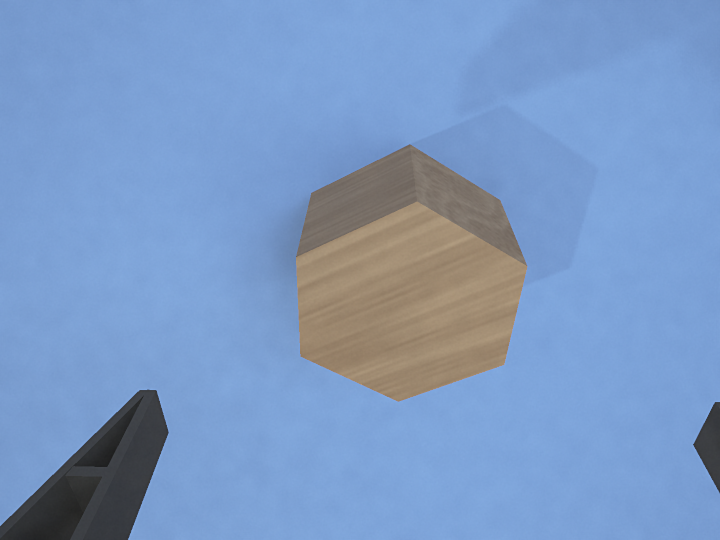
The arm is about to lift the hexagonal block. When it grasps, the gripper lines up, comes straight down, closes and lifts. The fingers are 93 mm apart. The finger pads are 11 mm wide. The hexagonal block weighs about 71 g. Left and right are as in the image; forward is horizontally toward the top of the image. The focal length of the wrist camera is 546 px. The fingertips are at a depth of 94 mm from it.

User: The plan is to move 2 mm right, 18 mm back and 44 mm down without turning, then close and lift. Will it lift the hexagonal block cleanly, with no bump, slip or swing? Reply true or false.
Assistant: false
